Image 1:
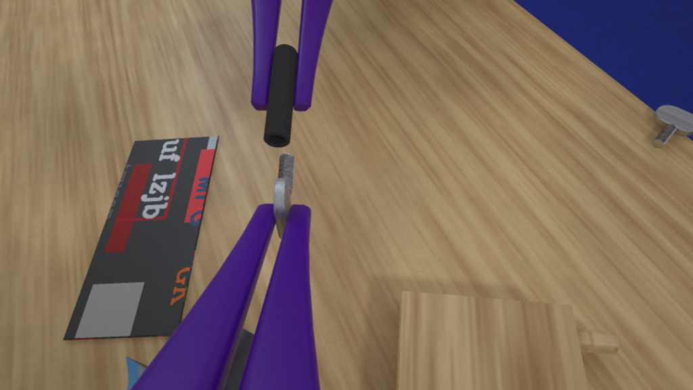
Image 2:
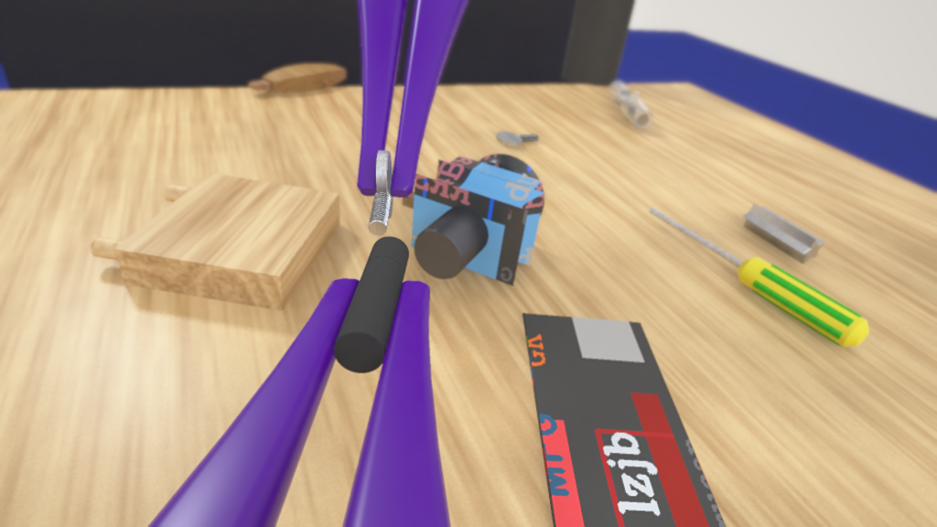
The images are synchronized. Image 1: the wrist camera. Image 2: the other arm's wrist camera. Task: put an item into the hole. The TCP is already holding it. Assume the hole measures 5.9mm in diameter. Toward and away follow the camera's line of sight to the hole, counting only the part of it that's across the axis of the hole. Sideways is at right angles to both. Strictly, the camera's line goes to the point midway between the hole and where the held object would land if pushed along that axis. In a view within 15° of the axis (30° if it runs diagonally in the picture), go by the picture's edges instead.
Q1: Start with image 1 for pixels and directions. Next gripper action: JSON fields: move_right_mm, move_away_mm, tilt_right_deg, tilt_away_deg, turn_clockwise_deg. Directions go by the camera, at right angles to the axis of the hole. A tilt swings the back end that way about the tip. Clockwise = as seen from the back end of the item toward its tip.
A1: {"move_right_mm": -4.0, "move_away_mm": 3.4, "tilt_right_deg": 0, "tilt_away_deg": 13, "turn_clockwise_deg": 0}
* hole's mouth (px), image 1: (276, 140)
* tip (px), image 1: (287, 157)
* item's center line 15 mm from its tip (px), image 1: (284, 192)
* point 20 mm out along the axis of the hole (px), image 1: (271, 191)
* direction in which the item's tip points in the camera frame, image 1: [-0.04, -0.77, 0.64]
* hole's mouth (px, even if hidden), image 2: (390, 252)
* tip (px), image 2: (377, 228)
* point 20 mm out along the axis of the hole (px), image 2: (400, 221)
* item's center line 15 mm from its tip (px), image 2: (383, 197)
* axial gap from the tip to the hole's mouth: 8.5 mm
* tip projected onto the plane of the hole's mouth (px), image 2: (372, 242)
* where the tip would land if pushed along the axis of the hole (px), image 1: (288, 136)
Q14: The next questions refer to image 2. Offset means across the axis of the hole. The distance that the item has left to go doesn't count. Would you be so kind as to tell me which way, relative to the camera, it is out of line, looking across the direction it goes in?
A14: Toward the camera
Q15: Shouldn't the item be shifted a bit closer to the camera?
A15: No
